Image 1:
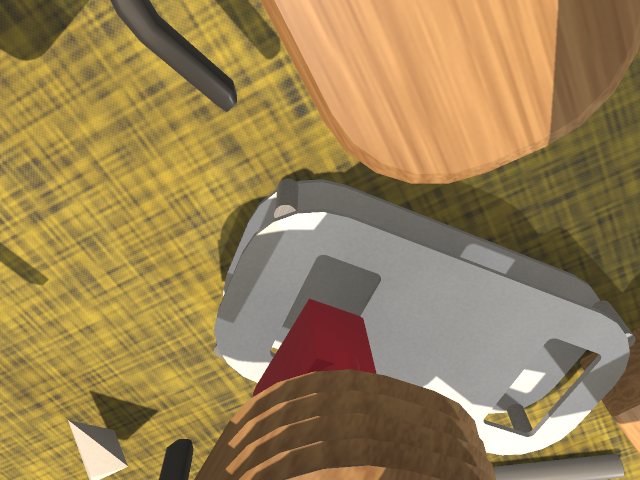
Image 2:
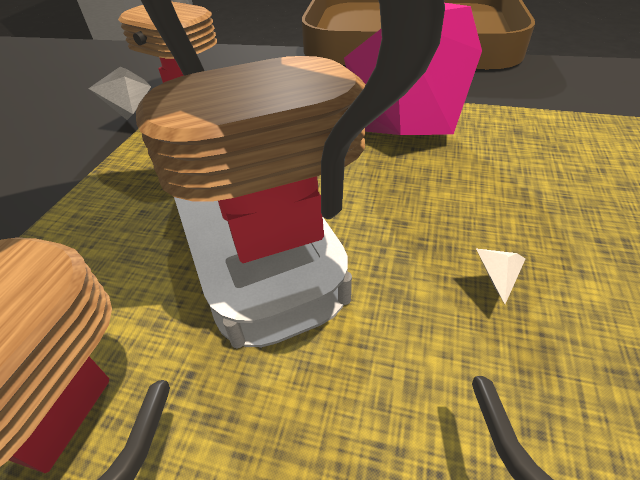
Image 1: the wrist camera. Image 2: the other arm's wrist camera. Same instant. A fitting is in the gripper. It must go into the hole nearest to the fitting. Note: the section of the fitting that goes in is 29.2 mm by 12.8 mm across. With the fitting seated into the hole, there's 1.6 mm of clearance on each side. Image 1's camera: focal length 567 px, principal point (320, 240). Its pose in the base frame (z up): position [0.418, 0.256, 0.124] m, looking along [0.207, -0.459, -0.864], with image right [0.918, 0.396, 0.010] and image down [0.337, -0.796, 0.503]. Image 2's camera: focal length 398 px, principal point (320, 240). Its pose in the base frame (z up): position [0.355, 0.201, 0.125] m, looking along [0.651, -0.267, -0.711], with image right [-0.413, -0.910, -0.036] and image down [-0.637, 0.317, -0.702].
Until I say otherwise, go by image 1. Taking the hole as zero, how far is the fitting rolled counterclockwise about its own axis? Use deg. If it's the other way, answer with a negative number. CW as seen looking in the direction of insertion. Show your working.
Across its leading end, its midline runs from (280, 344) to (330, 360)
Matched to the hole, that would run from (280, 346) to (330, 359)
So it's rolled about 4° clockwise
=> -4
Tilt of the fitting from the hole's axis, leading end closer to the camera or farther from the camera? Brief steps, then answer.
If it were straight, the fitting would be seen about 41° from end-on
It's seen about 44° from end-on
Its back end leans 44 - 41 = 3° farther from the camera, so its leading end points closer to the camera
=> Closer
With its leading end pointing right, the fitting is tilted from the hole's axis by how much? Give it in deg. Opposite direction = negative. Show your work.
Leading end at (305, 352)
30 mm back along its center line: (317, 471)
If it were straight, that would be at (303, 468)
The difference has a component of 13.7 px right
At about 5.69 px/mm, that's 13.7 / 5.69 = 2.4 mm
Its back end leans asin(2.4 / 30) = 5° that way, so its leading end points left
=> -5
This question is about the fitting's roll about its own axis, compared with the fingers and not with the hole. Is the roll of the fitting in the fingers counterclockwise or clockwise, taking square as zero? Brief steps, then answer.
Across its leading end, its midline runs from (280, 344) to (330, 360)
Square in the fingers, that would run from (278, 354) to (333, 350)
So it's rolled about 28° clockwise
=> Clockwise
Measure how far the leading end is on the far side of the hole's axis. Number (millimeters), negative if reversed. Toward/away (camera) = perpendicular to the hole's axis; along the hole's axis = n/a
+0.9
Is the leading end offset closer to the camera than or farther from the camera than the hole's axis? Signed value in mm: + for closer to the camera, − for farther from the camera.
-0.9
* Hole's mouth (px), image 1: (323, 317)
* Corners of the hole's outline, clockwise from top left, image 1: (319, 252), (383, 275), (326, 374), (267, 355)
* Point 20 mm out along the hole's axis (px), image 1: (324, 377)
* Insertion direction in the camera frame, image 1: [-0.01, -0.50, 0.86]
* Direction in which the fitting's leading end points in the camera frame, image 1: [-0.09, -0.53, 0.84]
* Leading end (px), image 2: (278, 240)
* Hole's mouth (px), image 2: (272, 258)
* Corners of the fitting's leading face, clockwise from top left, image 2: (235, 241), (310, 219), (322, 239), (242, 263)
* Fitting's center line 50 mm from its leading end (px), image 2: (251, 96)
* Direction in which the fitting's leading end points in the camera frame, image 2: [0.07, 0.76, 0.65]
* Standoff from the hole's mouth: 11.4 mm
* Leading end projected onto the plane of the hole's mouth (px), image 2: (281, 262)
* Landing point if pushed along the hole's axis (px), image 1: (306, 320)
